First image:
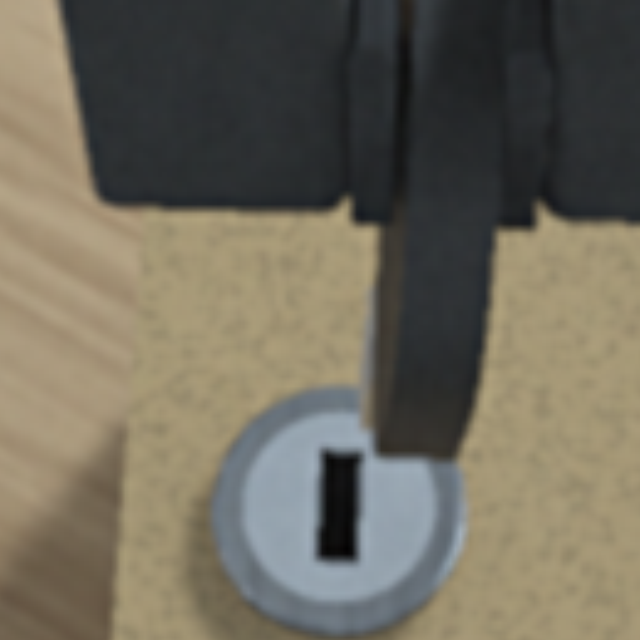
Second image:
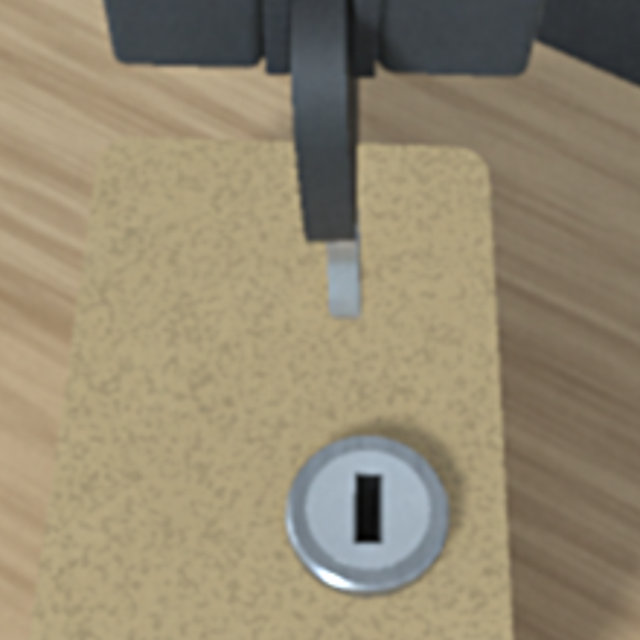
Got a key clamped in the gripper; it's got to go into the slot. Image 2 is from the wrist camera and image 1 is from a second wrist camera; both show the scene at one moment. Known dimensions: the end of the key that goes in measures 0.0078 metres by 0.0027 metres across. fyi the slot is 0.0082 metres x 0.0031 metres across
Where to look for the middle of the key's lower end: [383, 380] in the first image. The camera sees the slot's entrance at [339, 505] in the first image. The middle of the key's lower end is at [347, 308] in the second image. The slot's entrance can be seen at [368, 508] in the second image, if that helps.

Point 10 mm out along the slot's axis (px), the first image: [335, 472]
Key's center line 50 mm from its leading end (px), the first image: [458, 50]
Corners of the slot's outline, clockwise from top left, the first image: [320, 449], [363, 450], [358, 563], [314, 562]
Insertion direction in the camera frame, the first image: [-0.03, 0.35, 0.93]
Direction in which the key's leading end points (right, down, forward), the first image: [-0.11, 0.35, 0.93]
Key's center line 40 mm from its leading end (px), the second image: [326, 30]
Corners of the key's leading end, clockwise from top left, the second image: [333, 297], [362, 297], [361, 319], [332, 319]
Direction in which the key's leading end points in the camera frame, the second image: [0.03, 0.65, 0.76]
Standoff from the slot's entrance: 40 mm
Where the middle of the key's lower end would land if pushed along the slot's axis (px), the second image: [335, 493]
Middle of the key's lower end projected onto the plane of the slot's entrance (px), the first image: [388, 530]
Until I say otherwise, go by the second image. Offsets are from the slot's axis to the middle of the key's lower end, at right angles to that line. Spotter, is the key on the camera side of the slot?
No
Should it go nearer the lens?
Yes
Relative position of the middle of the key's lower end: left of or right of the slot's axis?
Left
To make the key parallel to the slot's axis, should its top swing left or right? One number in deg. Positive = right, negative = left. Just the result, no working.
+4
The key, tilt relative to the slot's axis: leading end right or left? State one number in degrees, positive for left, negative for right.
-4
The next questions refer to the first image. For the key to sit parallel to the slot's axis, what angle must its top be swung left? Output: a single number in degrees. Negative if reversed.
+4
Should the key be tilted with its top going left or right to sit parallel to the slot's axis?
Left
